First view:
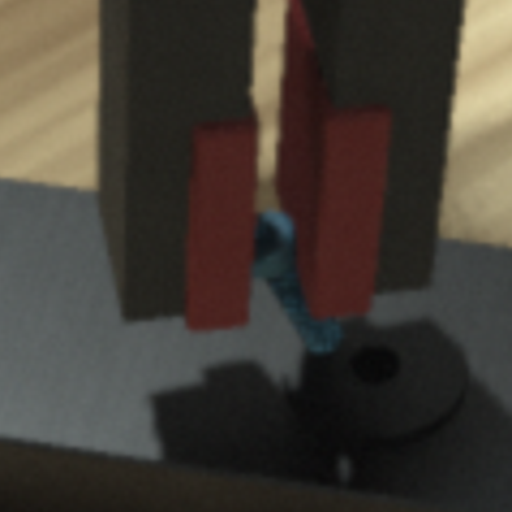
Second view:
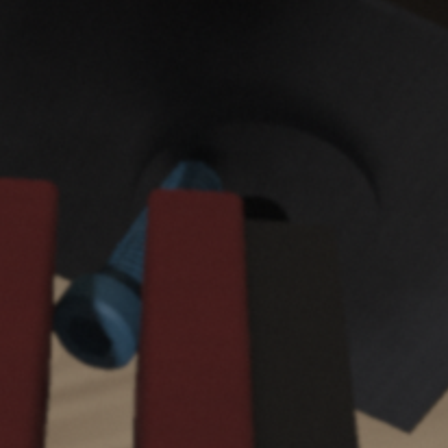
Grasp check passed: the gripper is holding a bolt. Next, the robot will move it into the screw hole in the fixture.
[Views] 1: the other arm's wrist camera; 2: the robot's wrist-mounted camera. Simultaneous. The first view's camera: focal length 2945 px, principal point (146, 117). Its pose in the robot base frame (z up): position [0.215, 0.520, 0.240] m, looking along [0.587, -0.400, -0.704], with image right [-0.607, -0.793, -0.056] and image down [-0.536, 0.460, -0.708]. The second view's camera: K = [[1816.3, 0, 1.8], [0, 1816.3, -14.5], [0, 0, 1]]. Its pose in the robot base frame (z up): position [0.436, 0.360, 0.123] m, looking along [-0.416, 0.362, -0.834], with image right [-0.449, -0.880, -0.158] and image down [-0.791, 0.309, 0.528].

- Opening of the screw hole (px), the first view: (375, 364)
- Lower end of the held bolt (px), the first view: (323, 337)
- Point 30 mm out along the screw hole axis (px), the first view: (374, 148)
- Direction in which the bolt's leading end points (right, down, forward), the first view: [0.38, 0.59, 0.71]
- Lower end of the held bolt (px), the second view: (198, 182)
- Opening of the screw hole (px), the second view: (254, 222)
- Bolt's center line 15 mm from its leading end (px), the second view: (107, 311)
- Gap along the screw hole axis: 0.8 mm
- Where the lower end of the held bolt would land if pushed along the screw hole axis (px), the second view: (199, 175)
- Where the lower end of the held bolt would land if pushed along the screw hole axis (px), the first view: (323, 342)
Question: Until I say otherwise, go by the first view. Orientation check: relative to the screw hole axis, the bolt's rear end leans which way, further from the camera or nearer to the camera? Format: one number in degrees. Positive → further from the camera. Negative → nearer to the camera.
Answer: -6
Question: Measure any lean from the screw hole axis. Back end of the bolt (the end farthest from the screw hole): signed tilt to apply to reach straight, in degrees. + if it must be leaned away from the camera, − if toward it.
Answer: 6°
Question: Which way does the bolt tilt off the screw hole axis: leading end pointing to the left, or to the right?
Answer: Right
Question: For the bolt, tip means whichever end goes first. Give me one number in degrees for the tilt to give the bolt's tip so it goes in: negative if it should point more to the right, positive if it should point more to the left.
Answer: +19°
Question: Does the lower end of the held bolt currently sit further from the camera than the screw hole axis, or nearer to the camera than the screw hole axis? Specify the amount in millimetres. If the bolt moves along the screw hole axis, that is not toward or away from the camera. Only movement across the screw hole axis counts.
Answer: Further, 2.8 mm
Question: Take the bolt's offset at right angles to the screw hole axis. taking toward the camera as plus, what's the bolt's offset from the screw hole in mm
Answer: -2.8 mm
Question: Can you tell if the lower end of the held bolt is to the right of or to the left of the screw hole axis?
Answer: Left
